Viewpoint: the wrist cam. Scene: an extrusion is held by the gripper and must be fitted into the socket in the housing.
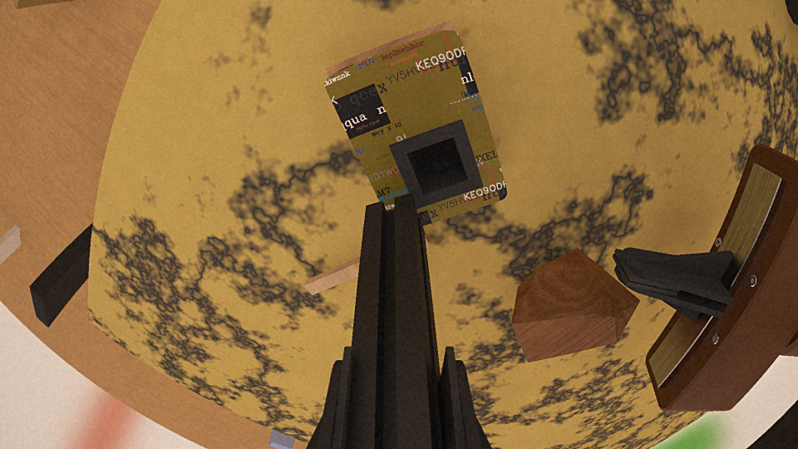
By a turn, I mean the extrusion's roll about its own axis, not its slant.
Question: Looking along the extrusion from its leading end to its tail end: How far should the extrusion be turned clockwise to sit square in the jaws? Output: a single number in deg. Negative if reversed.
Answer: -17

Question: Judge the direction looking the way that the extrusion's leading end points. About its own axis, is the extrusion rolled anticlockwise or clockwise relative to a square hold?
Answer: anticlockwise

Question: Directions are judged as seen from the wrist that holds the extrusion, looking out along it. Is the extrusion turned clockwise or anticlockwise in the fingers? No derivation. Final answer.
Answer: anticlockwise
